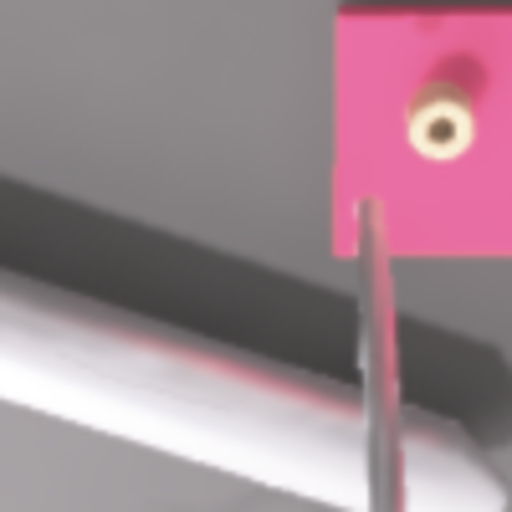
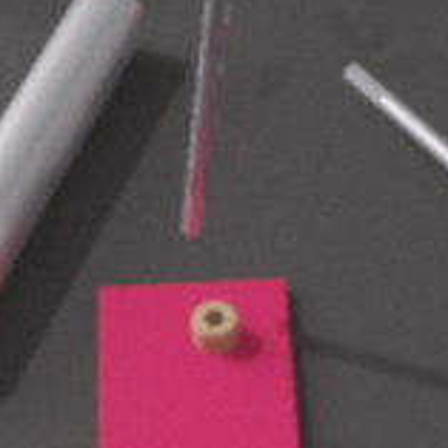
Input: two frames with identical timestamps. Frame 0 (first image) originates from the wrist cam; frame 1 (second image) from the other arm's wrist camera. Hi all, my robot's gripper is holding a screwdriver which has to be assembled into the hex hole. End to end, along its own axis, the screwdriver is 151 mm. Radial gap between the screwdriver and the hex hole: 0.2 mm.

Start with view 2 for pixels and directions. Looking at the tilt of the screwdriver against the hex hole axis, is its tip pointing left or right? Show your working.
Tip at (191, 230)
30 mm back along its center line: (207, 93)
If it were straight, that would be at (184, 98)
The difference has a component of 23.1 px right
At about 6.79 px/mm, that's 23.1 / 6.79 = 3.4 mm
Its rear end leans asin(3.4 / 30) = 7° that way, so its tip points left
=> left
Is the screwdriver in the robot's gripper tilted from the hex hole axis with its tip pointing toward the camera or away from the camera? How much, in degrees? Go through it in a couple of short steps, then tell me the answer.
Tip at (191, 230)
30 mm back along its center line: (207, 93)
If it were straight, that would be at (184, 98)
The difference has a component of 4.5 px away from the camera
At about 4.78 px/mm, that's 4.5 / 4.78 = 0.9 mm
Its rear end leans asin(0.9 / 30) = 2° that way, so its tip points toward the camera
=> toward, 2°
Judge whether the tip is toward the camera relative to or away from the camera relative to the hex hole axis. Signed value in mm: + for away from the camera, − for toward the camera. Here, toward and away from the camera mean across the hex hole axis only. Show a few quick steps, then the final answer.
View 2: tip at (191, 230), hex hole at (215, 317)
View 1: tip at (370, 207), hex hole at (442, 131)
Let g be the gap along the axis, d the offset away from view 2's camera, and s the offset to the right in view 2
s ≈ -3.1 mm
In view 2 it looks 14.1 mm out along the axis: 0.62 g + 0.79 d + 0.01 s = 14.1
In view 1 it looks -9.2 mm across the axis (right is positive): -0.98 d + 0.18 s = -9.2
Solving: g = 11.6 mm, d = 8.8 mm
=> +8.8
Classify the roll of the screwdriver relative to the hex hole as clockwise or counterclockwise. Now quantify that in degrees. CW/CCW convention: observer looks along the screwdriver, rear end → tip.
Unclear from this view: probably between 34° clockwise and 7° counterclockwise. A closer look or another angle would help.
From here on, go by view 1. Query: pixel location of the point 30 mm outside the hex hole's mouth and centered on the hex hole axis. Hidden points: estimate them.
(465, 267)
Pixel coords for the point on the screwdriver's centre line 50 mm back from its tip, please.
(382, 420)
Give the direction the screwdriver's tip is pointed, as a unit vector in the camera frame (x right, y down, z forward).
[0.00, -0.46, 0.89]
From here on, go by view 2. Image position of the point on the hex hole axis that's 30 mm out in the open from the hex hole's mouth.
(210, 194)
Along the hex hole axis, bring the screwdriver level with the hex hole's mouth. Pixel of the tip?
(194, 277)
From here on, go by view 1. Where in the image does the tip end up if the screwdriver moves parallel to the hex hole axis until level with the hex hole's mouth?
(364, 156)
